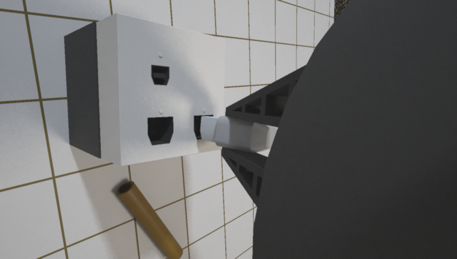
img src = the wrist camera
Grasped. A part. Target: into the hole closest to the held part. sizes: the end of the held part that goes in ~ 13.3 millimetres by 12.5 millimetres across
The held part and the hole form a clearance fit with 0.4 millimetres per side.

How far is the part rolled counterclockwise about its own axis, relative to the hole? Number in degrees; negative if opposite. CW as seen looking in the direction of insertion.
-4
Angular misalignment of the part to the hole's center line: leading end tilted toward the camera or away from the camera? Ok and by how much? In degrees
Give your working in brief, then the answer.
If it were straight, the part would be seen about 42° from end-on
It's seen about 53° from end-on
Its rear end leans 53 - 42 = 11° away from the camera, so its leading end points toward the camera
Final answer: toward, 11°
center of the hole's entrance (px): (203, 127)
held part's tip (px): (207, 127)
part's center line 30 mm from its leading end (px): (257, 135)
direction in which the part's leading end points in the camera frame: [-0.84, -0.13, 0.53]
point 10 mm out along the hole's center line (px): (216, 128)
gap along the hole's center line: 4.4 mm
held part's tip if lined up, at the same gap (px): (209, 127)
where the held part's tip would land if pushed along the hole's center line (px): (202, 127)
